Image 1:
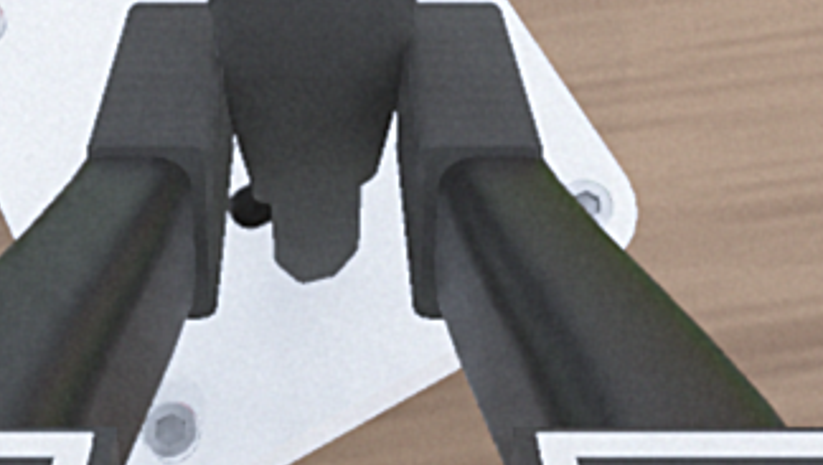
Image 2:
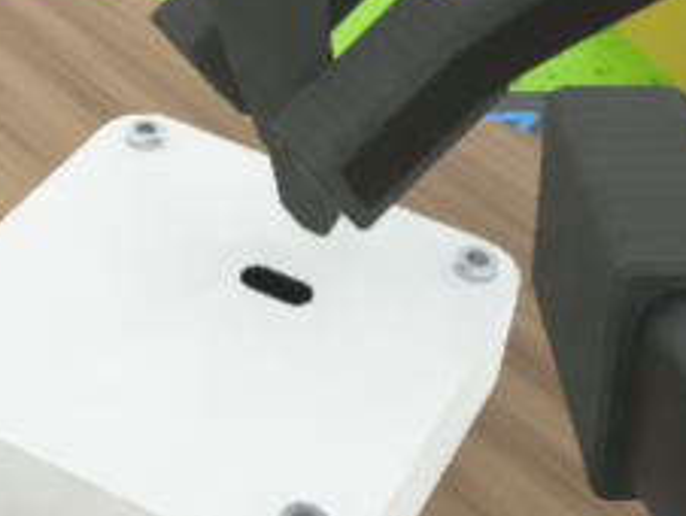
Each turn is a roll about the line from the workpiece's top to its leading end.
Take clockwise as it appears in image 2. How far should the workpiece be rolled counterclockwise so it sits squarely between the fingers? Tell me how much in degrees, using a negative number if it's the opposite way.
-16
